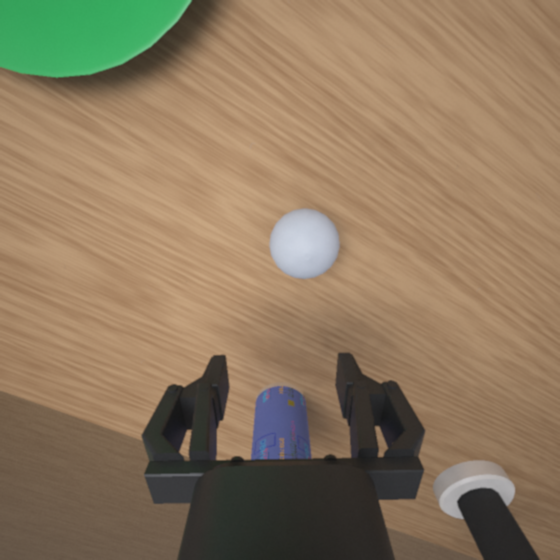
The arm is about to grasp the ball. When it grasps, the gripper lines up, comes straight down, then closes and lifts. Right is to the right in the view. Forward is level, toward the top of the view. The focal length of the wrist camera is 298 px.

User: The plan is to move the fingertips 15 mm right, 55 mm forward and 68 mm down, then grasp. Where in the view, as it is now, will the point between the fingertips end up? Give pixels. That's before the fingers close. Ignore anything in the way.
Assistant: (302, 243)

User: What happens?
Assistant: It's held firmly, and lifts cleanly.
